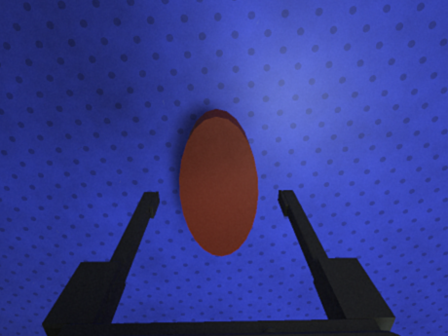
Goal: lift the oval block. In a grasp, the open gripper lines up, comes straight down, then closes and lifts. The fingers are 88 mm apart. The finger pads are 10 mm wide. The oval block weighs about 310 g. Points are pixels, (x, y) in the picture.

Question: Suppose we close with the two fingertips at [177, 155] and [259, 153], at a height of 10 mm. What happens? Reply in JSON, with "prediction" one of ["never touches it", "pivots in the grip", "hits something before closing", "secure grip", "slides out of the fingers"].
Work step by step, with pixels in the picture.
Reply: Way in: clear.
The fingers overlap it by 21 mm from their tips.
Width at the pads: 75 mm
Once gripped, the pads press on it about 10° from head-on.
Weight: about 310 g
Center of mass: [219, 188], 39 mm horizontally from the middle of where it's gripped
The pads can hold that.
Answer: {"prediction": "secure grip"}
